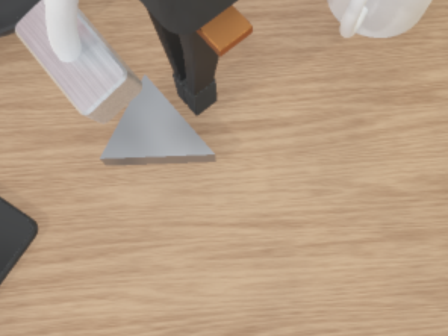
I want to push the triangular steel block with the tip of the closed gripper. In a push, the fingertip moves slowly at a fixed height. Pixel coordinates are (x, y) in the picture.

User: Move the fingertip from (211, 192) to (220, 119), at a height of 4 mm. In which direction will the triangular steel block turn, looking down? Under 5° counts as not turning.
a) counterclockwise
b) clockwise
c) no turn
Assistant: a

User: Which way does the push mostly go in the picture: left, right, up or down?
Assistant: up
